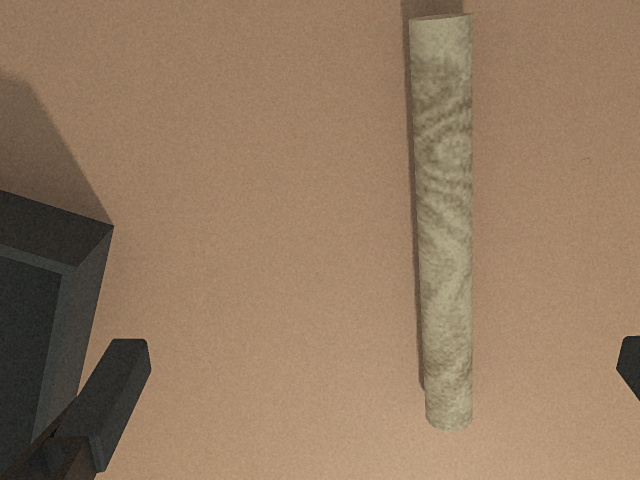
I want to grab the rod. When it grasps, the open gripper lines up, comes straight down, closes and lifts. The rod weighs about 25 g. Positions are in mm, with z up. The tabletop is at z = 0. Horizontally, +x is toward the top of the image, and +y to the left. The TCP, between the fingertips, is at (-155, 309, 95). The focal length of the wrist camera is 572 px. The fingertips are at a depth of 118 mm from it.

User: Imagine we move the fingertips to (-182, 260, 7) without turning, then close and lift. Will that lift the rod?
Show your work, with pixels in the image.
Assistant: Open fingertips: (359, 275) and (625, 273)
Their height above the table: 7 mm
Way in: clear.
The fingers overlap it by 12 mm from their tips.
Width at the pads: 19 mm
Once gripped, the pads press on it about 10° from head-on.
Weight: about 25 g
Center of mass: (445, 246), 13 mm horizontally from the middle of where it's gripped
The pads can hold that.
Answer: Yes.

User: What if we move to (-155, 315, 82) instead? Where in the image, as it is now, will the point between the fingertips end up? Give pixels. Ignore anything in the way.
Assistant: (349, 320)

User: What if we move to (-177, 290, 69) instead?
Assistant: (441, 367)
